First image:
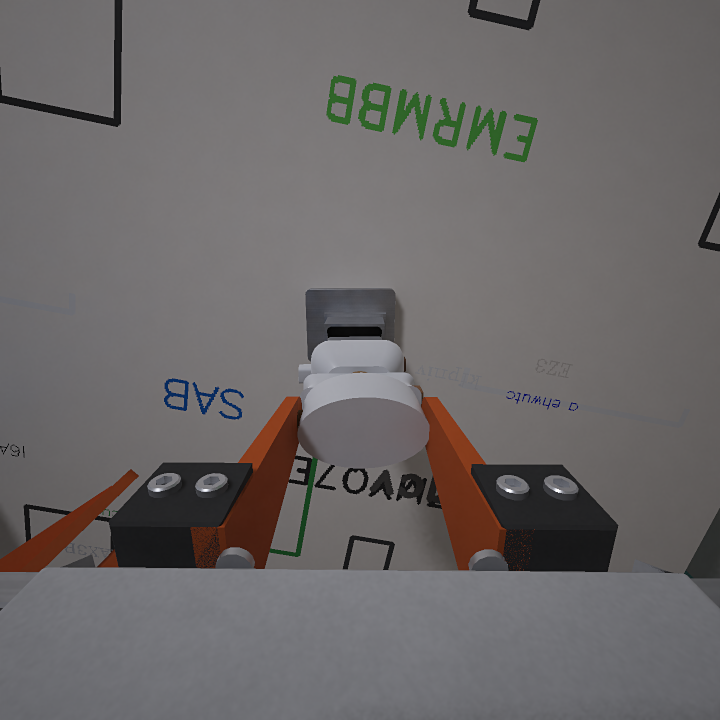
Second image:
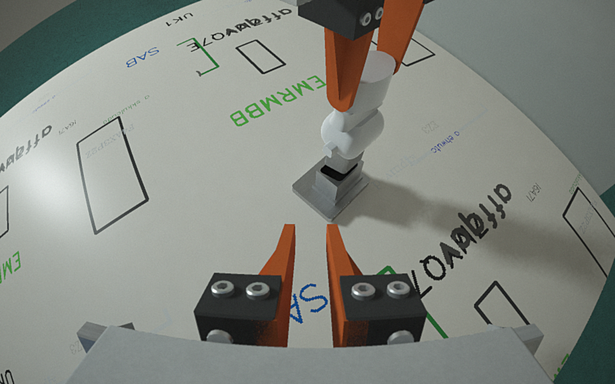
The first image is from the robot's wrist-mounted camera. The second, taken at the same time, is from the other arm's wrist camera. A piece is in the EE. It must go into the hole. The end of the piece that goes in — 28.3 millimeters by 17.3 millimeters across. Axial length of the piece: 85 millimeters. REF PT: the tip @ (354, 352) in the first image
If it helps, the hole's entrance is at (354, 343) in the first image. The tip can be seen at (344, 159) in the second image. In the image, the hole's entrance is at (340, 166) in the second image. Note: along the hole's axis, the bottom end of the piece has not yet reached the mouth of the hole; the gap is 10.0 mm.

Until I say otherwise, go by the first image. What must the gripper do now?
Swing the piece's tail end 3° left, pivoting on its tip. Shift the piece 2.3 mm up in the image. Then slide it straight in.
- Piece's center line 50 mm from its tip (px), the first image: (359, 389)
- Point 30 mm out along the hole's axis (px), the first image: (353, 359)
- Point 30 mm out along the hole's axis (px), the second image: (345, 141)
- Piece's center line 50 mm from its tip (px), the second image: (357, 111)
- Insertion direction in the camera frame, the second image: [-0.01, 0.49, 0.87]
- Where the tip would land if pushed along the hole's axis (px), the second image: (343, 167)
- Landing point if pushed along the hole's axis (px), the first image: (355, 347)
